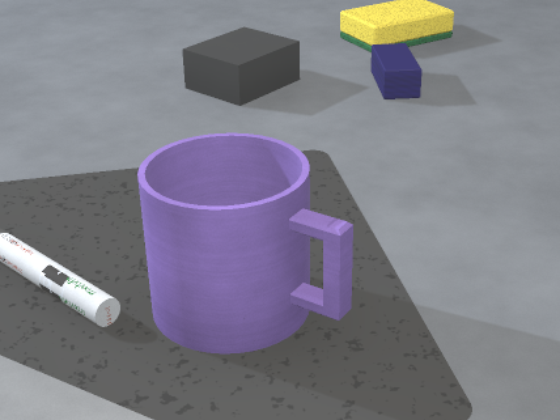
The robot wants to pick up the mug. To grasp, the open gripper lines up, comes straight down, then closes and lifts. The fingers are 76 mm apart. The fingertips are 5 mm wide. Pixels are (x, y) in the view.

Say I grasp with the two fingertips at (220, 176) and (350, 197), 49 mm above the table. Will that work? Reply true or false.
false
